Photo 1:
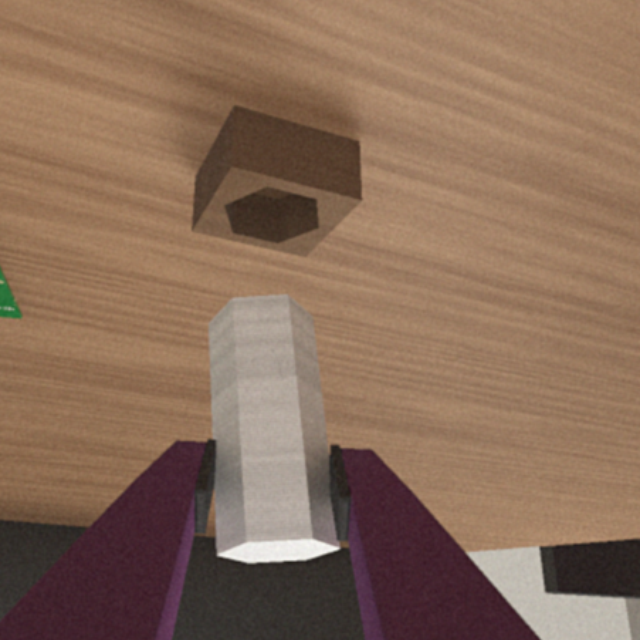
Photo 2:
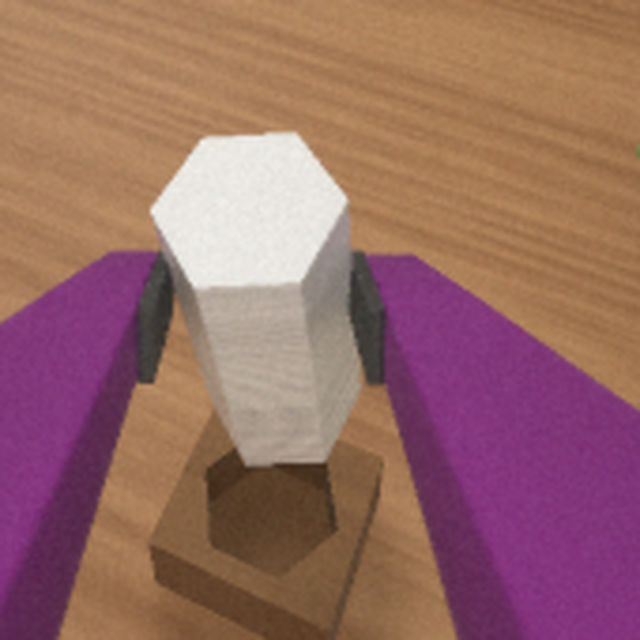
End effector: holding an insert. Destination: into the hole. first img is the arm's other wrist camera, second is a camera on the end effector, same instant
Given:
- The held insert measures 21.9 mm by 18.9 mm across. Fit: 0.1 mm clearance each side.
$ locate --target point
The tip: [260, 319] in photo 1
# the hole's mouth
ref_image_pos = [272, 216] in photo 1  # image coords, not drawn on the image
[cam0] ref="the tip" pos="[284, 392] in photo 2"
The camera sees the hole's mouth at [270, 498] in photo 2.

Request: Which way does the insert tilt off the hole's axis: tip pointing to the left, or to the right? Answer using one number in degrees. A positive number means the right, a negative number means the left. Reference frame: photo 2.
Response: 5

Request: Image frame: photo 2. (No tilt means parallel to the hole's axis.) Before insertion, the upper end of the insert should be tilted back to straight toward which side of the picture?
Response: Right

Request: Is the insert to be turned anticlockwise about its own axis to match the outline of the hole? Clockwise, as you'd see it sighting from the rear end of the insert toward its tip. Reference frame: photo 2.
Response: no

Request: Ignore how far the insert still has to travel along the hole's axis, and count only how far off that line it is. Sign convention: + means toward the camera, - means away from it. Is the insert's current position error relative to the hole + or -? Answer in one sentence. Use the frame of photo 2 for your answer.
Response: The error is -.

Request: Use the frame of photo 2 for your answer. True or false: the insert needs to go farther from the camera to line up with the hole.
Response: False

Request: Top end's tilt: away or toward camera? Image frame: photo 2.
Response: toward

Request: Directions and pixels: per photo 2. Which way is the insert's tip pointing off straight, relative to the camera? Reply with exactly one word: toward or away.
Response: away

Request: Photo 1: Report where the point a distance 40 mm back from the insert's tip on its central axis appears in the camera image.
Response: [275, 510]

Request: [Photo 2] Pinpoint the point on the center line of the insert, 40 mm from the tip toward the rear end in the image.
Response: [255, 241]

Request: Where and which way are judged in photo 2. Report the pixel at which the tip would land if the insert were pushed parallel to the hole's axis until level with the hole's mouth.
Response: [284, 467]

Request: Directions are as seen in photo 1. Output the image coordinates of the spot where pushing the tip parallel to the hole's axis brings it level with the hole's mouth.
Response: [262, 228]
